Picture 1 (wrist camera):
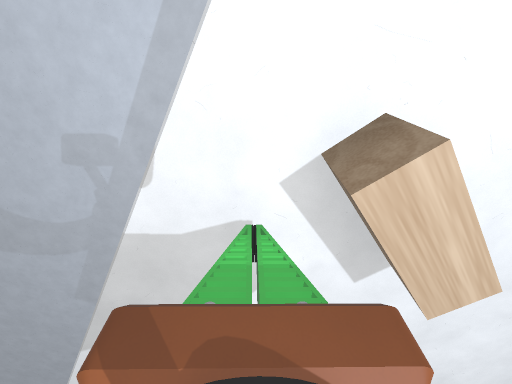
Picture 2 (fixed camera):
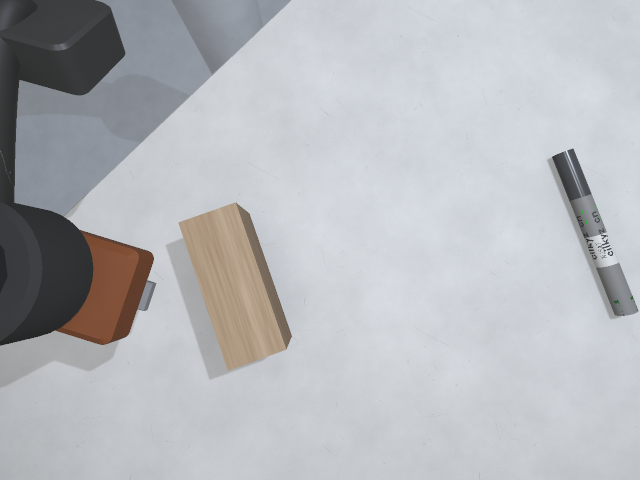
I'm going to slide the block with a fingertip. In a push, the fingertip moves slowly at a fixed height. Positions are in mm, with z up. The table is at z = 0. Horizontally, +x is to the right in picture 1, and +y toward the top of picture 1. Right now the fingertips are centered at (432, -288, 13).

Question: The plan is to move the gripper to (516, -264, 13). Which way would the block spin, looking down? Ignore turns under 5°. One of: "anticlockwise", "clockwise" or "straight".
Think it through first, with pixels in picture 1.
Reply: The push goes from (253, 228) to (386, 197).
In picture 1, it goes mostly right.
The center of mass is at (407, 219). Projected to the push's height, it's at (395, 206).
The push's line passes above the center of mass.
Pushing right, above the center of mass, turns it clockwise.
Answer: clockwise
